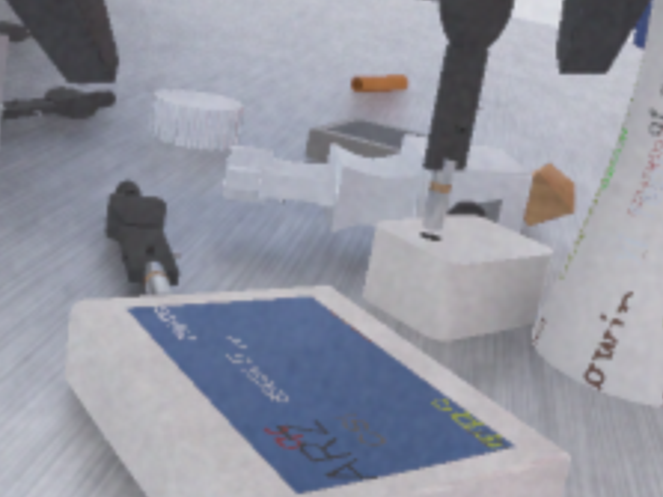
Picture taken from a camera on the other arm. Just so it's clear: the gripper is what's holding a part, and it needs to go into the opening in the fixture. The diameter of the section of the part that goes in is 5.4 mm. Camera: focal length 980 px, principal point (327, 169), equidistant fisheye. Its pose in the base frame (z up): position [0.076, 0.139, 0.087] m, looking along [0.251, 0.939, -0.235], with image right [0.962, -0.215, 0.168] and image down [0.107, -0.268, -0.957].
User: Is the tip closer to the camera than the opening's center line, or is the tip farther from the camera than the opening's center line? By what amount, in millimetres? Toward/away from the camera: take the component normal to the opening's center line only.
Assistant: Hard to tell from this view: probably between 6.0 mm closer and 5.0 mm farther. I'd look again from closer, or from another side.
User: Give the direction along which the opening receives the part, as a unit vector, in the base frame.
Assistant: [0.00, 0.00, -1.00]
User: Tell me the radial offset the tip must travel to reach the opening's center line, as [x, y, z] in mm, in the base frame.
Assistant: [0.1, 0.0, 0.0]
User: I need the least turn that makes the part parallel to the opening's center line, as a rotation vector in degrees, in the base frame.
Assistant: [0, 0, 0]
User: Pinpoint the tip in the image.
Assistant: (431, 227)
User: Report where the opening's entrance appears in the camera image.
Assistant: (430, 236)
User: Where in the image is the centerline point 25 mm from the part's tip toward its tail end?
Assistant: (452, 128)
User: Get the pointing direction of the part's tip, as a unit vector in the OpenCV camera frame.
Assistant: [-0.17, 0.96, 0.24]
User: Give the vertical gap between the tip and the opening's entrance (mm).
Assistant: 2.3
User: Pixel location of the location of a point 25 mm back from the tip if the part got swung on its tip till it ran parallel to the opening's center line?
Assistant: (451, 128)
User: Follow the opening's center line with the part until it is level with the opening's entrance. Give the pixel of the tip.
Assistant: (430, 236)
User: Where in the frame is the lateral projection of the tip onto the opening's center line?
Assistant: (432, 227)
